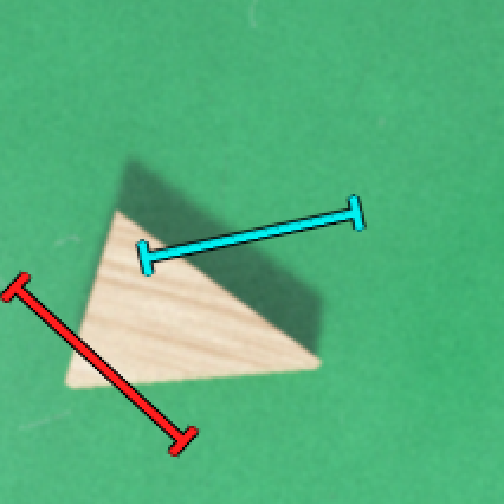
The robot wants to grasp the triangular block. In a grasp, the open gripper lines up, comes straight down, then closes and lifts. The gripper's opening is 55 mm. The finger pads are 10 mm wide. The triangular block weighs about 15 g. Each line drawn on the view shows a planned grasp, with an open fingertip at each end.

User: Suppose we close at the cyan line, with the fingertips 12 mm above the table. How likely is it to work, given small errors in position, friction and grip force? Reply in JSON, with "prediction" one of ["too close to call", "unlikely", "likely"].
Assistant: {"prediction": "unlikely"}
